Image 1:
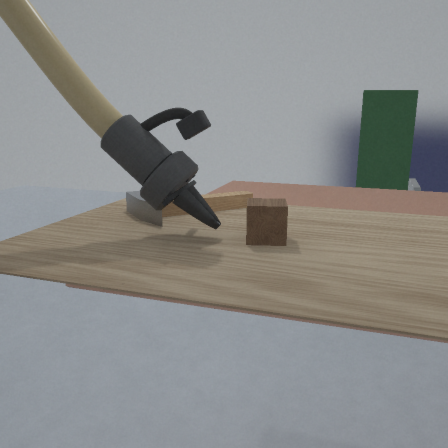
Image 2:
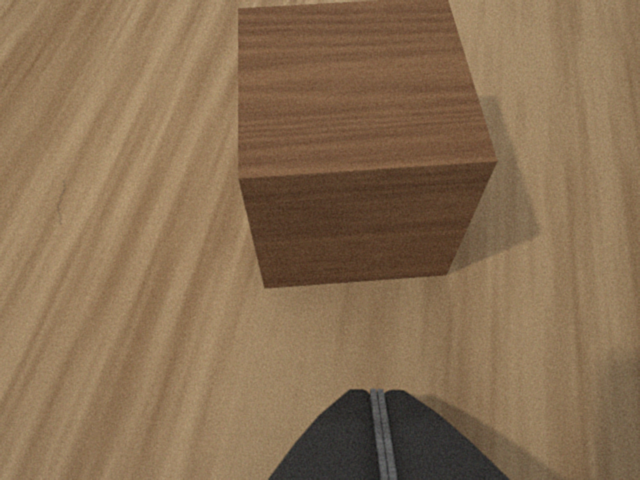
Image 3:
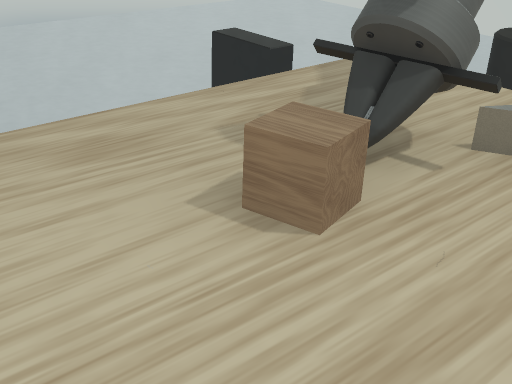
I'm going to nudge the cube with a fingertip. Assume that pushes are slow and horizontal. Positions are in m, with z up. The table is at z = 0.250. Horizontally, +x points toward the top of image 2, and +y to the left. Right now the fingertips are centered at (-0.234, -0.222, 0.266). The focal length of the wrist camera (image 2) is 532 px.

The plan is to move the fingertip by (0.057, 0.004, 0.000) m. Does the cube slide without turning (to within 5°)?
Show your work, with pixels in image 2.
The push goes from (376, 402) to (347, 181).
In image 2, it goes mostly up.
The center of mass is at (350, 151). Projected to the push's height, it's at (348, 173).
The push's line passes through the center of mass.
Pushing up, through the center of mass, slides it with almost no turn.
Answer: Yes
